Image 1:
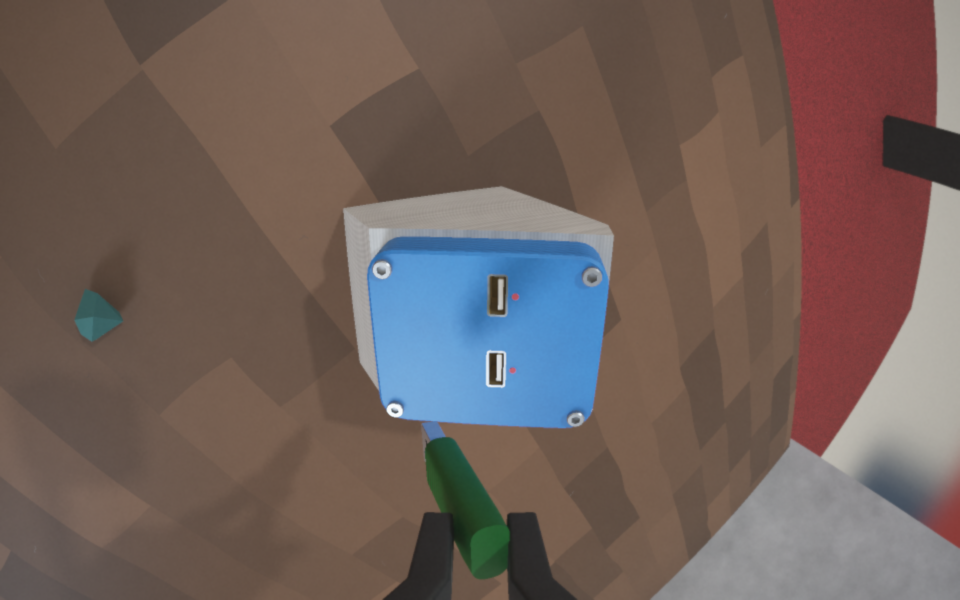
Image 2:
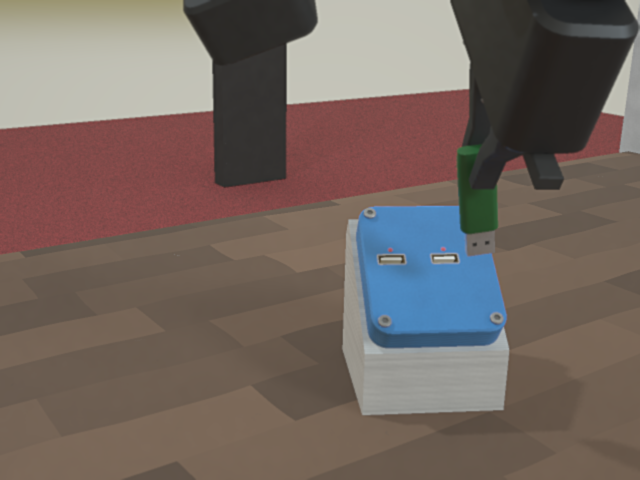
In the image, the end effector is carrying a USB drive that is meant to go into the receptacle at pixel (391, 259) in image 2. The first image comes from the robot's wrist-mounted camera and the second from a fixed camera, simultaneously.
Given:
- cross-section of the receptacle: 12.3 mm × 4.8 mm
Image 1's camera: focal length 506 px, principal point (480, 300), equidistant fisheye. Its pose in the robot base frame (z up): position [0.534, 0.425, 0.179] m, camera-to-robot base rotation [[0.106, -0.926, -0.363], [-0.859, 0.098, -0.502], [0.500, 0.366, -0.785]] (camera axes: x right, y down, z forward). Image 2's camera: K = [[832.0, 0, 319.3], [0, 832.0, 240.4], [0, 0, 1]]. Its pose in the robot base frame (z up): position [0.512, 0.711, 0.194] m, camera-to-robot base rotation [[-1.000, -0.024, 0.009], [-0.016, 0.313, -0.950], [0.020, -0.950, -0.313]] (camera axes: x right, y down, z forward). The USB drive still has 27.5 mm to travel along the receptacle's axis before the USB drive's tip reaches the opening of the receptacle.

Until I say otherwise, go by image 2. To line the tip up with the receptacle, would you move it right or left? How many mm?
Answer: Left, 36.3 mm
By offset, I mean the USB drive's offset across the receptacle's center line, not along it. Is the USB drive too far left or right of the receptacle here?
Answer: right
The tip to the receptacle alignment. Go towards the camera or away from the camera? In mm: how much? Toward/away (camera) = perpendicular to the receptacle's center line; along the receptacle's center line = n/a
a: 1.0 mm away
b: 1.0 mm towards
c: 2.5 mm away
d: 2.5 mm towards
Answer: c
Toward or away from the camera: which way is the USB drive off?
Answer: Toward the camera
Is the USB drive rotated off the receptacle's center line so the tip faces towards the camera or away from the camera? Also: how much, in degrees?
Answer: Towards, 19°
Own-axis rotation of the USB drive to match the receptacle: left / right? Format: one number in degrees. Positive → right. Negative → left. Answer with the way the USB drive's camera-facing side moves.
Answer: 0
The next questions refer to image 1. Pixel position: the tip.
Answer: (430, 440)
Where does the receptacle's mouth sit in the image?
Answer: (497, 295)
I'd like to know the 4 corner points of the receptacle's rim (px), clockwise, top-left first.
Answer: (489, 276), (506, 276), (505, 315), (489, 314)
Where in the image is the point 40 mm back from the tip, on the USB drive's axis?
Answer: (476, 528)
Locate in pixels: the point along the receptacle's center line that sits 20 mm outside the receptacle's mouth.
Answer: (492, 328)
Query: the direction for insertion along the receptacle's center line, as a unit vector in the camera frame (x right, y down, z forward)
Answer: [0.09, -0.42, 0.90]
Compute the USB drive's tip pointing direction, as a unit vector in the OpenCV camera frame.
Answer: [-0.33, -0.24, 0.91]
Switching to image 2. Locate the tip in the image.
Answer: (480, 252)
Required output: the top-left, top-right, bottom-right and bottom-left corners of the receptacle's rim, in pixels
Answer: (378, 255), (403, 255), (405, 263), (379, 263)
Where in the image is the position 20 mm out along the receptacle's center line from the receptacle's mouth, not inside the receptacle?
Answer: (398, 233)
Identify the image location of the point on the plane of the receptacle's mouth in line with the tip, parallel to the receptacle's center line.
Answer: (466, 287)
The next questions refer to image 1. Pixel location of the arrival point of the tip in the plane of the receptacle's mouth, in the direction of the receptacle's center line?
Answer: (444, 385)
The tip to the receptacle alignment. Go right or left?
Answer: Right
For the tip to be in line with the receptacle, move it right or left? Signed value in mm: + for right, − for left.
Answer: 10.0
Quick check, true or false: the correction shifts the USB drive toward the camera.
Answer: True
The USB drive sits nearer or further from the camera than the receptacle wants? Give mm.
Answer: Further, 35.0 mm.
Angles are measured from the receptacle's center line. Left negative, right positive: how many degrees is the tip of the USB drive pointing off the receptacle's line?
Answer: -22°
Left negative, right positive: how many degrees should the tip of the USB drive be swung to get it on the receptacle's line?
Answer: 22°
